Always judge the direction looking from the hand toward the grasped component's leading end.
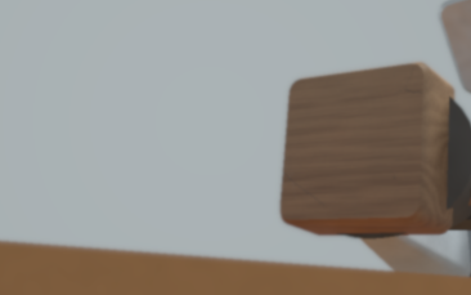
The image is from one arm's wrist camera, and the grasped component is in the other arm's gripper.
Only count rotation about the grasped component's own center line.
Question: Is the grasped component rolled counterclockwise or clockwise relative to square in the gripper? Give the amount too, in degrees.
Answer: 6.0° counterclockwise
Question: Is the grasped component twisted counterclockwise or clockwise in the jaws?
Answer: Counterclockwise
